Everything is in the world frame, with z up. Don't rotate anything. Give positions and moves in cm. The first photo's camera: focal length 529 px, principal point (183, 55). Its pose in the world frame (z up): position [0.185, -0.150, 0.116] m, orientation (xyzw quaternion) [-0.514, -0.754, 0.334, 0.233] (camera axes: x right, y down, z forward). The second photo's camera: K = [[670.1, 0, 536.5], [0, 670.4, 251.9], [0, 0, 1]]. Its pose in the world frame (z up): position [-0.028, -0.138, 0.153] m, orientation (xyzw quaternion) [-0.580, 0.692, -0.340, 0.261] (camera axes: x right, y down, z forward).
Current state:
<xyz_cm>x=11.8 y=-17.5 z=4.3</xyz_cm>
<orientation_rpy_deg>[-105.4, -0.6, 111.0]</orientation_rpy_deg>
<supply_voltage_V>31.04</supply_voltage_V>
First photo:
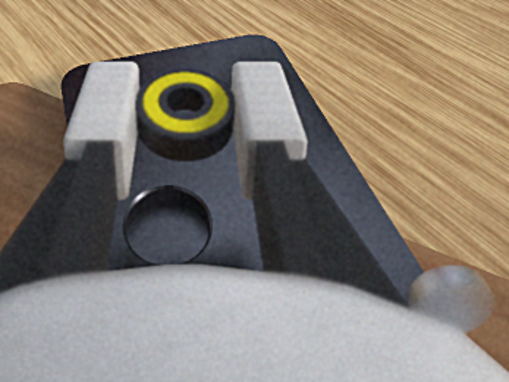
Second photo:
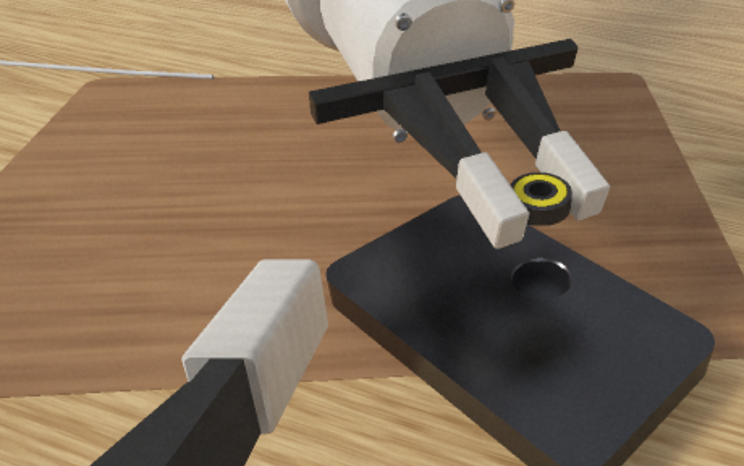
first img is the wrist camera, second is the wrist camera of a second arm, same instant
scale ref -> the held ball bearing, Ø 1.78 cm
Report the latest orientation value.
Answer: [-105.4, -0.6, 111.0]
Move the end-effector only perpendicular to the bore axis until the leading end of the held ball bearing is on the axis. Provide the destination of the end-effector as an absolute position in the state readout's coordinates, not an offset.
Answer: x=12.1 y=-17.7 z=4.3
